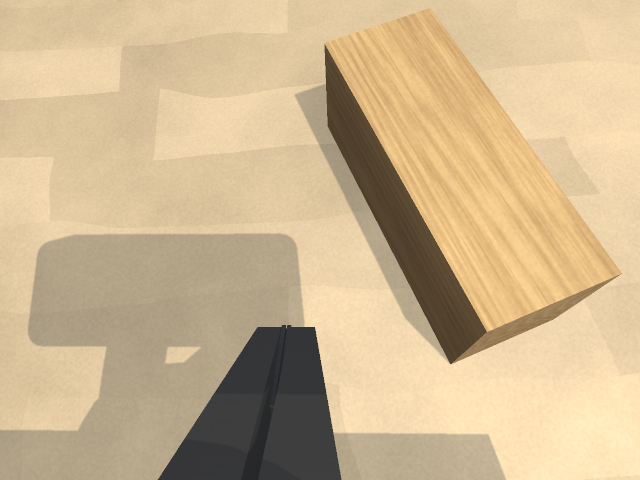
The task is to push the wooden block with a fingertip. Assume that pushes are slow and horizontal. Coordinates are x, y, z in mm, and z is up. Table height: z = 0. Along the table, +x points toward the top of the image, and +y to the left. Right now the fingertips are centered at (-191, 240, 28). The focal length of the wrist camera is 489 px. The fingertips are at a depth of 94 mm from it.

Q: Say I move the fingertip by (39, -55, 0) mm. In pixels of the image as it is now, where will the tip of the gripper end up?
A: (539, 167)

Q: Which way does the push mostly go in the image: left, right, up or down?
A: right

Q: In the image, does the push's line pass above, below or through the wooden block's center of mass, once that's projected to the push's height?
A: Below it

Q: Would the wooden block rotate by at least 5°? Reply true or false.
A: true

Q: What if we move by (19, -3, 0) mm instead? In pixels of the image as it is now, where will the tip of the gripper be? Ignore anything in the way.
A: (303, 257)

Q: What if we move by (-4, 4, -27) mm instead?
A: (281, 386)
